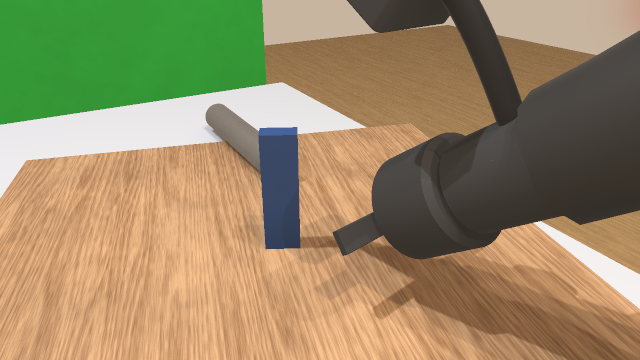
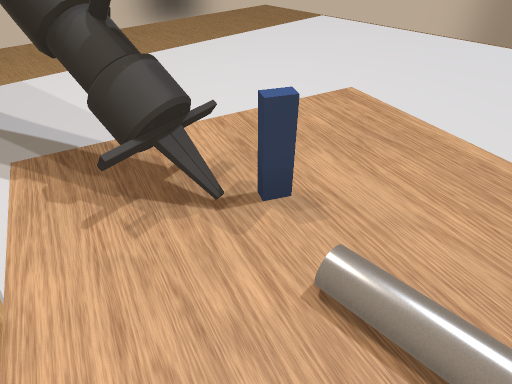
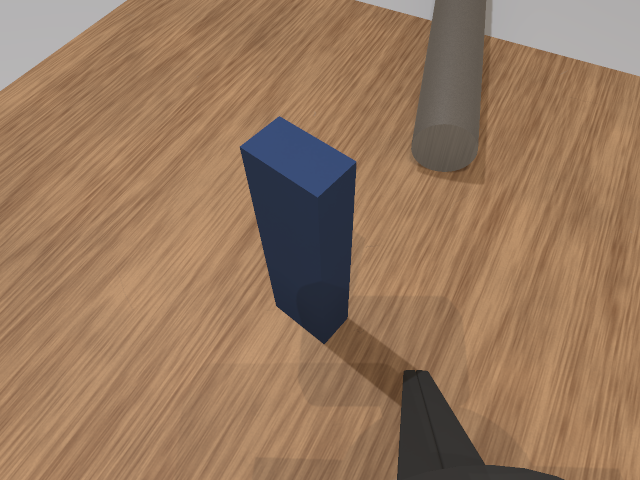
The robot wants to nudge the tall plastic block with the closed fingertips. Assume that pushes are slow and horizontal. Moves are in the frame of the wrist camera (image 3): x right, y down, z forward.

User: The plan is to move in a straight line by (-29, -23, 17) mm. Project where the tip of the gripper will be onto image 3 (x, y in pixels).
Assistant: (332, 302)

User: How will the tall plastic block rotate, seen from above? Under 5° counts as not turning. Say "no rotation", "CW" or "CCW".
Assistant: CCW
